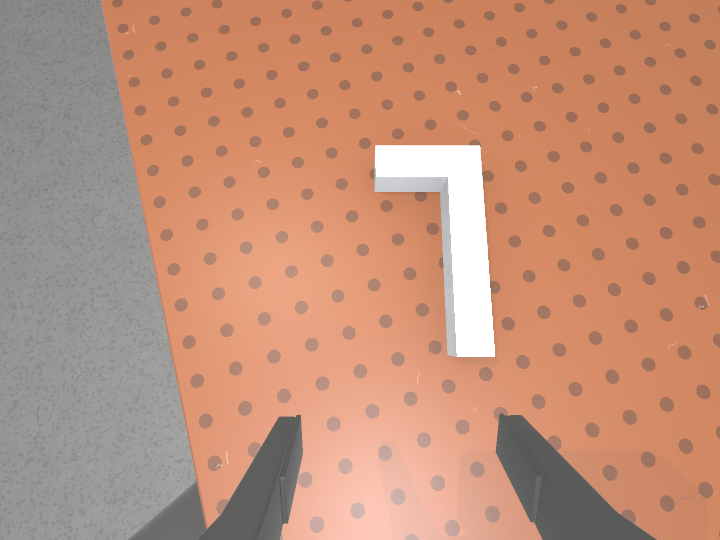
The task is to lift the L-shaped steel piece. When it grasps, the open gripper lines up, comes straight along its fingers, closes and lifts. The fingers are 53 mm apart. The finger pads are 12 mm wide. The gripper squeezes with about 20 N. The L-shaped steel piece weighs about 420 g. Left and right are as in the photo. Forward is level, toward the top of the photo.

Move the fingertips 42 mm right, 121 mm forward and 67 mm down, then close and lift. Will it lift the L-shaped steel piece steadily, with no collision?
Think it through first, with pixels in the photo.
Open fingertips: (411, 153) and (512, 152)
Their height above the table: 25 mm
Way in: clear.
Between the pads: nothing. They close 3 mm short of it.
Answer: No

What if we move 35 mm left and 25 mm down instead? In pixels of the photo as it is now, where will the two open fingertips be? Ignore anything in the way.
(214, 414) and (368, 413)

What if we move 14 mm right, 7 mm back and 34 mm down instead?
(354, 430) and (500, 429)

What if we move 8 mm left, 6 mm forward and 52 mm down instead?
(304, 387) and (430, 386)

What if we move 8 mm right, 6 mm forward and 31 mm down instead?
(338, 393) and (485, 392)

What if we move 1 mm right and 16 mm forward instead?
(308, 373) and (497, 372)

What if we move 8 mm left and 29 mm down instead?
(291, 412) and (442, 411)

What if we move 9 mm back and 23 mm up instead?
(281, 514) and (544, 513)

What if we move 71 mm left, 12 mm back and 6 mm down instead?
(56, 471) and (242, 470)
